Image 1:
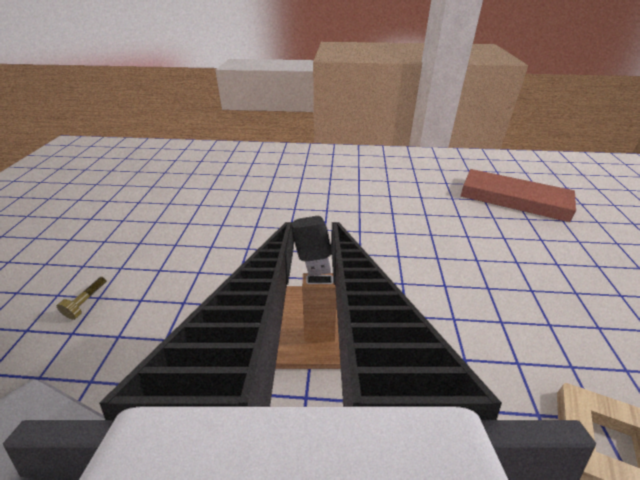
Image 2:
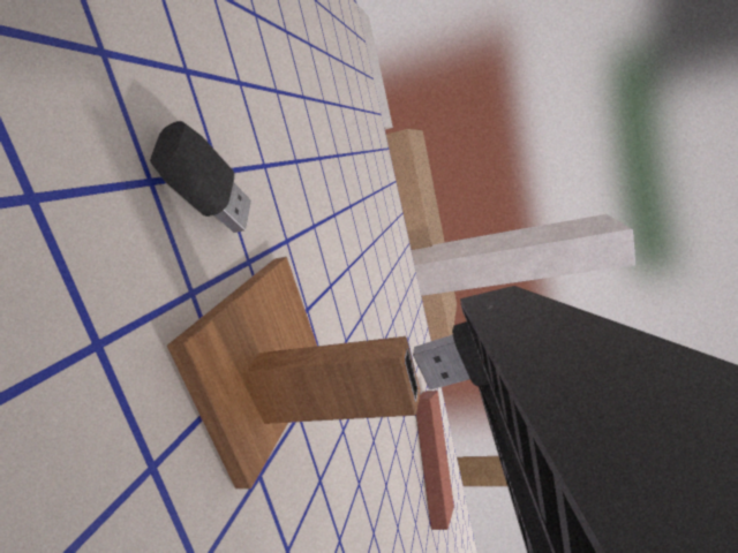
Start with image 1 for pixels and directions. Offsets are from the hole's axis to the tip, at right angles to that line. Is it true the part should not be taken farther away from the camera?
Yes
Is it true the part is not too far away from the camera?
No
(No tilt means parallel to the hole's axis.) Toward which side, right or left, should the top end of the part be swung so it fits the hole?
right
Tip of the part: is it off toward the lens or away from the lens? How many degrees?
Toward the lens, 3°
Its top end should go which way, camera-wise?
Toward the camera.
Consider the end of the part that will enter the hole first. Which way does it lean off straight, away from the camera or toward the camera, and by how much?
Toward the camera, 3°
